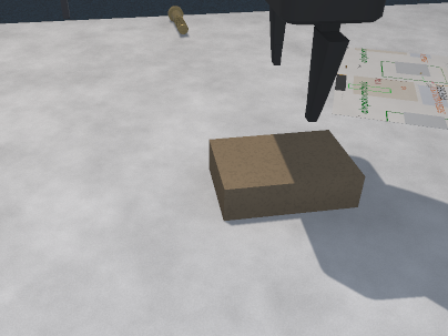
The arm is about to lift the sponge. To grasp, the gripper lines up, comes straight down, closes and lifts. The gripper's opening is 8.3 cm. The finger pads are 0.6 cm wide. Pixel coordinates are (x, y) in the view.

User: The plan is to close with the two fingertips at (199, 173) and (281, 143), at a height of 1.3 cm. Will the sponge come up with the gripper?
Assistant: No.
